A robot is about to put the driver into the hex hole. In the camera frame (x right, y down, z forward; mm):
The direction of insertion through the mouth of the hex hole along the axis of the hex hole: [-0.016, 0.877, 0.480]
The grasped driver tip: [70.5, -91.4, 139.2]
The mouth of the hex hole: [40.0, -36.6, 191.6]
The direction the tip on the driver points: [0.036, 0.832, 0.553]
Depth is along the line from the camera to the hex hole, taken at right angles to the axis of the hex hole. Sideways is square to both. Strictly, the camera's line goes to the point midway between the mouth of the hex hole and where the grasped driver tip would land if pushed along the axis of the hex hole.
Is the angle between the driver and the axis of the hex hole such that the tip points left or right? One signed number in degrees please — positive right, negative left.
1
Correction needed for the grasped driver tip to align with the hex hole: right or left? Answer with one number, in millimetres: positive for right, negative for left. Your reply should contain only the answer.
-34
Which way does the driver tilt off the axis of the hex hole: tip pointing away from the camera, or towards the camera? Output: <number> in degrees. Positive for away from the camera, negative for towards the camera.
6
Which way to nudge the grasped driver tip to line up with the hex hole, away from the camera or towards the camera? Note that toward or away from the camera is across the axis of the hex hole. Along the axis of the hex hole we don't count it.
away
